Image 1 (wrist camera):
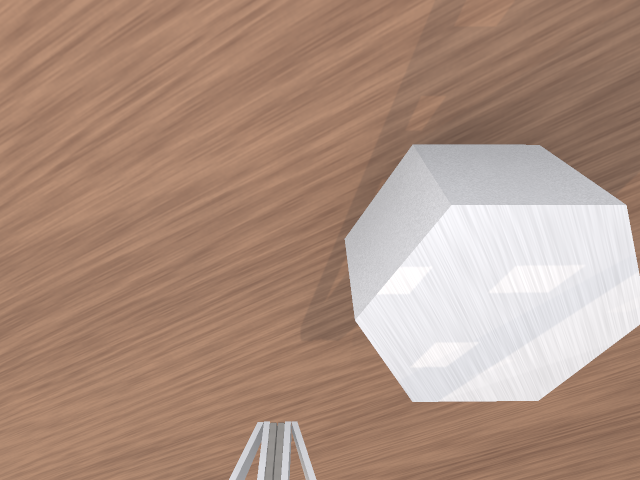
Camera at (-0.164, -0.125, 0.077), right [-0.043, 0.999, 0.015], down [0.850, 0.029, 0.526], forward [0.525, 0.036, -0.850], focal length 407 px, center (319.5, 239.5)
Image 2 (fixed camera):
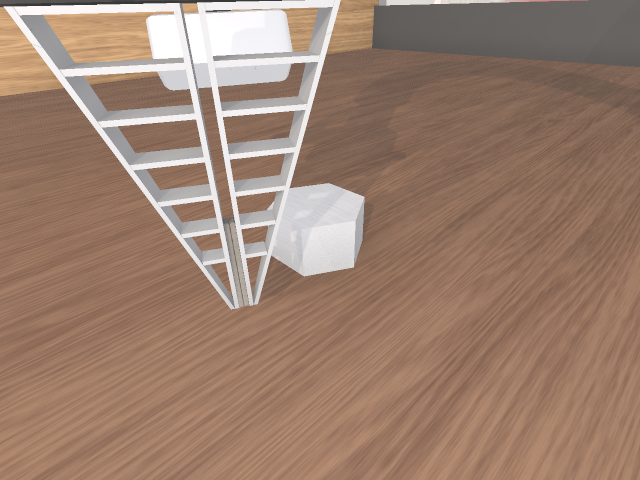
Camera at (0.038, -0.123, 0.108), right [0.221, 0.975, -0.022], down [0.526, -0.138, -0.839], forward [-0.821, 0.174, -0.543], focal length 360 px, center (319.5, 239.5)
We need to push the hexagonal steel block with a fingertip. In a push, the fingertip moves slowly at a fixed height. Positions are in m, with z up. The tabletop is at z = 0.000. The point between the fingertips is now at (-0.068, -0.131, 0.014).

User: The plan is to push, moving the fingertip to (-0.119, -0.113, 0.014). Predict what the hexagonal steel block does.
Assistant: It slides, and turns clockwise by about 25° (seen from above).

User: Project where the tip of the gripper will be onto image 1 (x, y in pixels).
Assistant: (368, 264)

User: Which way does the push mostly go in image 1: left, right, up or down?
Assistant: up
